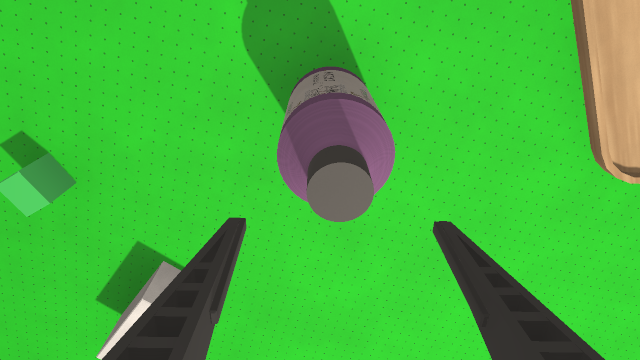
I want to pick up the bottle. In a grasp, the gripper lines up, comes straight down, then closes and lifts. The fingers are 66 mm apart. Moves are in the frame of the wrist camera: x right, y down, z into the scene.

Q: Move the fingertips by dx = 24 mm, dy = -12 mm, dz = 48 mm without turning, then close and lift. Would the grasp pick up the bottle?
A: No

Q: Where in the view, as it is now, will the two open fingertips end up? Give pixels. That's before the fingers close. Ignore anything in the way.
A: [315, 187] and [452, 189]
